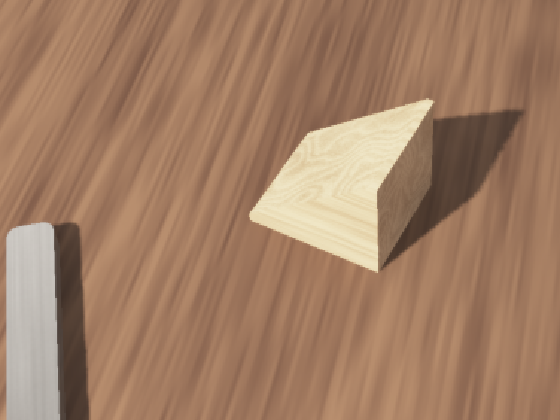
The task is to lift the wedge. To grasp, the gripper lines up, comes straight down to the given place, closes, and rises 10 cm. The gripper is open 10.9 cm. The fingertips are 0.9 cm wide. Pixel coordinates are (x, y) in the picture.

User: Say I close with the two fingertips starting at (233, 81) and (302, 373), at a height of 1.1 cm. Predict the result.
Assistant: It slips out as the fingers close.
